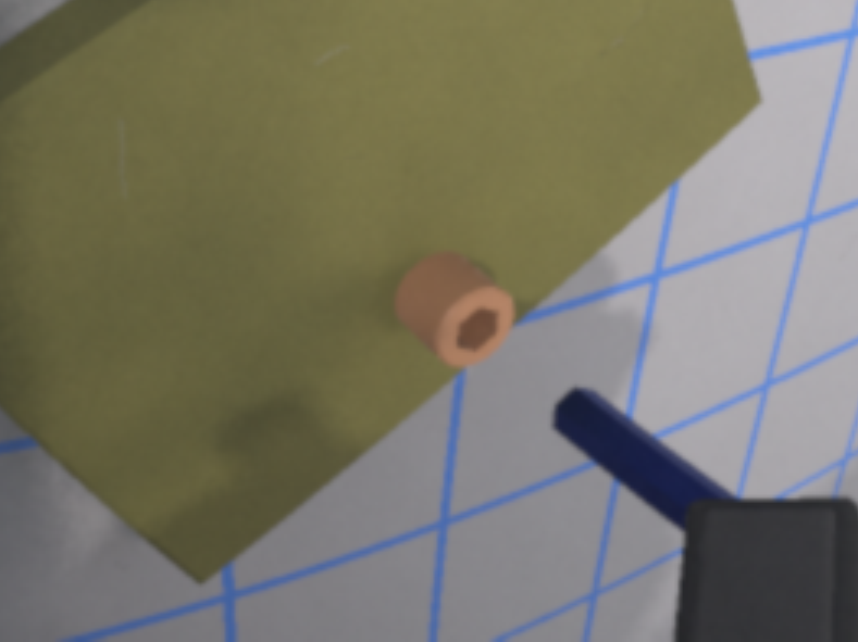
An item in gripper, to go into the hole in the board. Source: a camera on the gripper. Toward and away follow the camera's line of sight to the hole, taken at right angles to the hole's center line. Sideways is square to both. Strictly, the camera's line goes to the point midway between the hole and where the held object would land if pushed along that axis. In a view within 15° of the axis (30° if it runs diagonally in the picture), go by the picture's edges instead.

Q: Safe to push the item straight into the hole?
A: Yes. It's lined up and straight, so slide it straight in.
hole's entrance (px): (477, 329)
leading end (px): (570, 406)
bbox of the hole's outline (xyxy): [456, 307, 498, 351]
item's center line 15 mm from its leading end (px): (675, 489)
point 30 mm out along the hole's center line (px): (673, 488)
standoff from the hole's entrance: 15.2 mm
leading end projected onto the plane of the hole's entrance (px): (478, 329)
